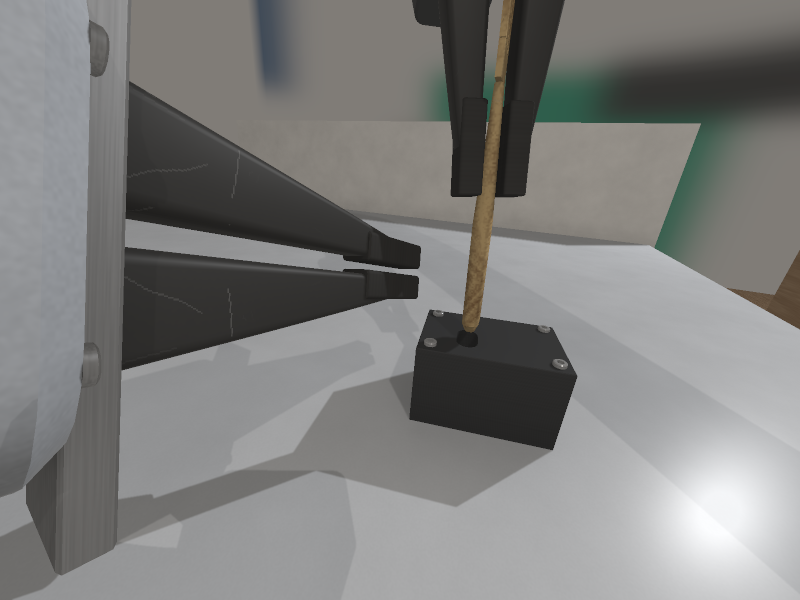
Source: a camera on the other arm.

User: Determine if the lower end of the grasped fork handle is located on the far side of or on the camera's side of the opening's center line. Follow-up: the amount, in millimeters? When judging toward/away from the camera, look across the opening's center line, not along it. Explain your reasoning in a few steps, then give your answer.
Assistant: Bottom at [470, 328], opening at [467, 338]
Gap along the axis ≈ 5.6 mm
Pushed straight in, it lands at [468, 338]
Its miss has a component of 0.2 px towards the camera
Scale that way ≈ 0.99 px/mm
Offset = 0.2 / 0.99 = 0.2 mm
=> camera's side, 0.2 mm

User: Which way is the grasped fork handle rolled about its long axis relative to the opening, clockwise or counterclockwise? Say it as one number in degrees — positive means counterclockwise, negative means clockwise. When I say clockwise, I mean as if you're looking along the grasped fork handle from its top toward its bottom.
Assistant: -7

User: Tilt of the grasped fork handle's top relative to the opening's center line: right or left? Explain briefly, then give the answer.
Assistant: Bottom at [470, 328]
50 mm back along its center line: [483, 216]
If it were straight, that would be at [488, 217]
The difference has a component of 5.1 px left
At about 2.57 px/mm, that's 5.1 / 2.57 = 2.0 mm
Its top leans asin(2.0 / 50) = 2° that way, so its bottom points right
=> left

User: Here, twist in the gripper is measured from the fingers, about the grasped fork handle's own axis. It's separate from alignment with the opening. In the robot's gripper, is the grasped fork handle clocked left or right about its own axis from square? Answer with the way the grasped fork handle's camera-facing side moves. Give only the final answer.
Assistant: left

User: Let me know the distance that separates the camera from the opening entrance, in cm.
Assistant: 15.0 cm

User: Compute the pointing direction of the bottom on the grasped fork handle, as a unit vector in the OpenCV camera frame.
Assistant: [-0.02, 0.92, 0.38]

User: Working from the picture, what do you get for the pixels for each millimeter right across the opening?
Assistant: 2.2
